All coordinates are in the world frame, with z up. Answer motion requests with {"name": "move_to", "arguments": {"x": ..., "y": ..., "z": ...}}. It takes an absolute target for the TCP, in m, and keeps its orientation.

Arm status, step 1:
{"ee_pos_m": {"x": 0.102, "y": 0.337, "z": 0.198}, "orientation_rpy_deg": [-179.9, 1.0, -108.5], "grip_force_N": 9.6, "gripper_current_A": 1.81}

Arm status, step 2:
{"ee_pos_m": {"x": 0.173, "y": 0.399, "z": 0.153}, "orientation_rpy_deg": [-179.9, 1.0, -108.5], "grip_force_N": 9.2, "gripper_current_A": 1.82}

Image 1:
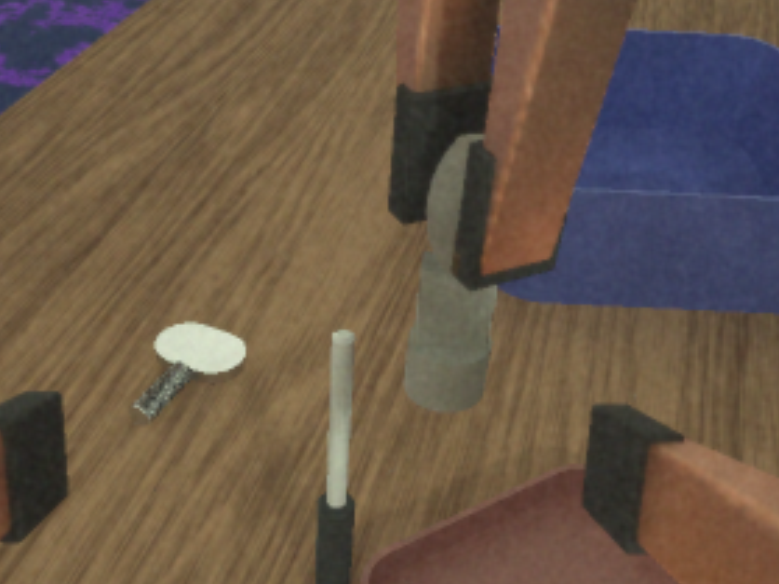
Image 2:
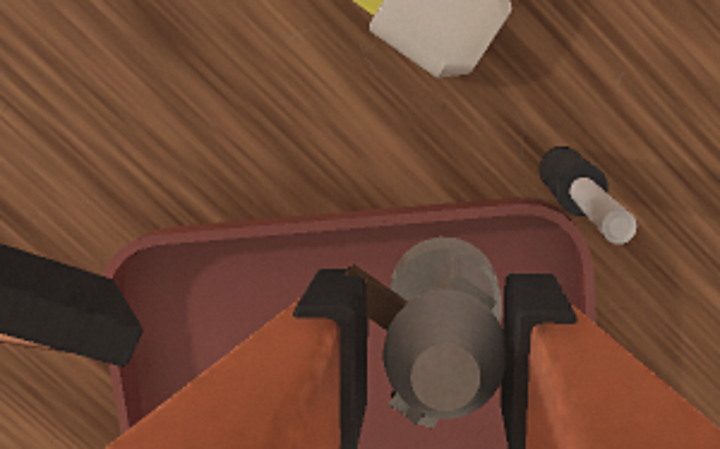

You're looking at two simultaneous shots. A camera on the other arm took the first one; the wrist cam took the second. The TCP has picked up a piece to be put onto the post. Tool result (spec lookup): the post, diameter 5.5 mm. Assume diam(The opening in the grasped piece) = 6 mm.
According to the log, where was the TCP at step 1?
{"x": 0.102, "y": 0.337, "z": 0.198}
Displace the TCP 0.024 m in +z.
{"name": "move_to", "arguments": {"x": 0.173, "y": 0.399, "z": 0.177}}
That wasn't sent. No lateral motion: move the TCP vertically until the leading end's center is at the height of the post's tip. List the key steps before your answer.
Now at {"x": 0.173, "y": 0.399, "z": 0.153}
Move by {"x": 0.000, "y": 0.000, "z": -0.002}
x: 0.173 + 0.000 = 0.173
y: 0.399 + 0.000 = 0.399
z: 0.153 - 0.002 = 0.151
Answer: {"name": "move_to", "arguments": {"x": 0.173, "y": 0.399, "z": 0.151}}
